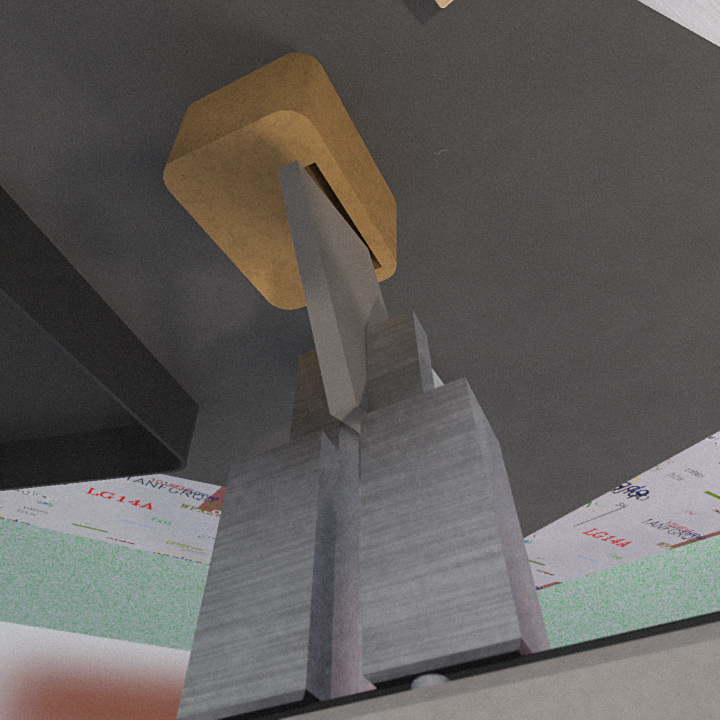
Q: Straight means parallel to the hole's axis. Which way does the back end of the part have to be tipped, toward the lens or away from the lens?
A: Toward the lens

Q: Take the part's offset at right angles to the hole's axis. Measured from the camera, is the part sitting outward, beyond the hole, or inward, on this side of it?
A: Inward

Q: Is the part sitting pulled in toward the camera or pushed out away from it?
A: Pulled in toward the camera, 7.8 mm.

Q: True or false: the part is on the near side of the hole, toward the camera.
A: True

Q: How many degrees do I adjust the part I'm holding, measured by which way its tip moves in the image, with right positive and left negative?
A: 15°

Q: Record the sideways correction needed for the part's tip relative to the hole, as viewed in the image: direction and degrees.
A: Right, 15°

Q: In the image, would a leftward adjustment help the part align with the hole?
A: No
